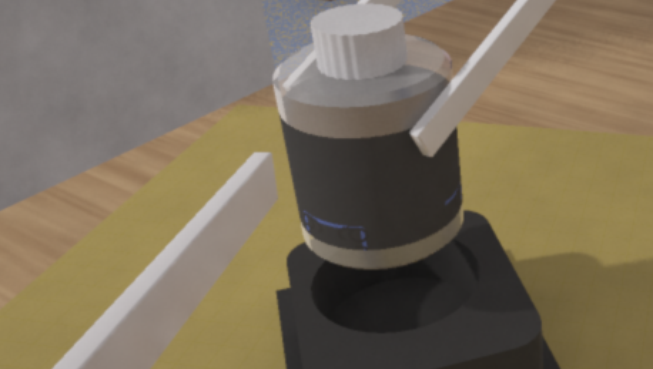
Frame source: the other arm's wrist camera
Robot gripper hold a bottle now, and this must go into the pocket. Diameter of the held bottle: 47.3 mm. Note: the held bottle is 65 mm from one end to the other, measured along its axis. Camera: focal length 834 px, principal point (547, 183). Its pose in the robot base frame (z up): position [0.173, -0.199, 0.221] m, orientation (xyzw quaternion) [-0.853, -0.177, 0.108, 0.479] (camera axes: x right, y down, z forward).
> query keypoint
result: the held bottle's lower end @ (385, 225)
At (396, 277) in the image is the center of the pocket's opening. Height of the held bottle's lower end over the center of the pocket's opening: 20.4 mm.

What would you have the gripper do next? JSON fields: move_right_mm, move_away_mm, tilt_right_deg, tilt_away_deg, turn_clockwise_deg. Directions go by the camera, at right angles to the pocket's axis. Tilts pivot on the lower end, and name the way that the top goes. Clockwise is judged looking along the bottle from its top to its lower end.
{"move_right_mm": 1.3, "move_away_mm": 0.9, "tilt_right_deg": 0, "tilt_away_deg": 0, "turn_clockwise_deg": 0}
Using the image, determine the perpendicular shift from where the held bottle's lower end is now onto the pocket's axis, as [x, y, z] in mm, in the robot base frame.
[0.5, 1.5, 0.0]
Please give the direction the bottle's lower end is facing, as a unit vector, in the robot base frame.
[0.00, 0.00, -1.00]
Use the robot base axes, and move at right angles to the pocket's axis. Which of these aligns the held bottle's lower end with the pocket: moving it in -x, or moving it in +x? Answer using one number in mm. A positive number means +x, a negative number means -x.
0.5
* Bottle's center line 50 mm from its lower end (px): (364, 71)
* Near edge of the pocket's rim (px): (404, 331)
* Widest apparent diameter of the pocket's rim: 170 px
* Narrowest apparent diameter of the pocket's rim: 100 px
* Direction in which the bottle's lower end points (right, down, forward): [0.01, 0.85, 0.52]
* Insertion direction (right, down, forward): [0.01, 0.86, 0.52]
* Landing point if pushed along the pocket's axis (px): (392, 279)
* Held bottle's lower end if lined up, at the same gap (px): (389, 223)
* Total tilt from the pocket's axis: 0°
